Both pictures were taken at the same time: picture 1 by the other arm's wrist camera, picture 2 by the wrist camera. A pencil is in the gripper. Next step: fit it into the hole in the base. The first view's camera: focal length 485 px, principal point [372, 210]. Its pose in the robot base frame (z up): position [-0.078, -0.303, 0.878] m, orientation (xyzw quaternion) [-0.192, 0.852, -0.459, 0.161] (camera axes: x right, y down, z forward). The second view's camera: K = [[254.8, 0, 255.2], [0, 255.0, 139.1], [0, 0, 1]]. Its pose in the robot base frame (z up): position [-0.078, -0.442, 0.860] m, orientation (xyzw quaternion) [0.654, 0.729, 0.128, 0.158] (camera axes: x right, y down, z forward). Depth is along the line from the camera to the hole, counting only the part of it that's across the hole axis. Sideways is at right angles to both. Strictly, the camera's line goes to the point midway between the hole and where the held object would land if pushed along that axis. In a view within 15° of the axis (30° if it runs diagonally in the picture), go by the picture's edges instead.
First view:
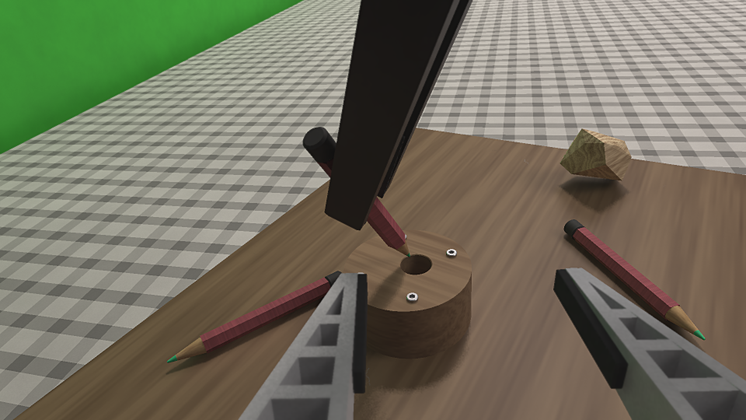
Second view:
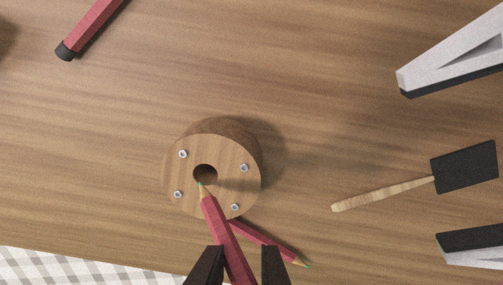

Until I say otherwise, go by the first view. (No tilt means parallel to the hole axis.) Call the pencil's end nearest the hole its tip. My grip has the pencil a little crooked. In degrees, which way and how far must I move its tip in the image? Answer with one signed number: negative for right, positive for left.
17°
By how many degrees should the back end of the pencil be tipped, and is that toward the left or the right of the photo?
17°, toward the right.
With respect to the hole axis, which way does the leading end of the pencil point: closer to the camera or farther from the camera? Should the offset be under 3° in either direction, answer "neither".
farther
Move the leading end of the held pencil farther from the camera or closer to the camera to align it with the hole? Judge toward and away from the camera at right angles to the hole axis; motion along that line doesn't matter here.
closer
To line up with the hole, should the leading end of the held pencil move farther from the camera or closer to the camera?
closer
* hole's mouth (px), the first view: [415, 264]
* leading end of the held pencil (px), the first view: [409, 256]
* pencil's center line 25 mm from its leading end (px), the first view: [391, 233]
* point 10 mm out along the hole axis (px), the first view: [414, 248]
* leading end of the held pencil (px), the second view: [199, 182]
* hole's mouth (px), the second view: [205, 175]
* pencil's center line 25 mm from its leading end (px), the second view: [211, 209]
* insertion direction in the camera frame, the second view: [0.06, -0.39, 0.92]
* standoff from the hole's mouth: 1.3 mm
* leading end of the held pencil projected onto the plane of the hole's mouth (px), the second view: [200, 181]
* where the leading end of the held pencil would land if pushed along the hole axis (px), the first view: [409, 258]
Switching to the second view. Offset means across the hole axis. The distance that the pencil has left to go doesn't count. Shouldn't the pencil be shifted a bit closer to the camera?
Yes
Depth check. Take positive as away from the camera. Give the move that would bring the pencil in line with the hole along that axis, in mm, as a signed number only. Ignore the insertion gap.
-5.8
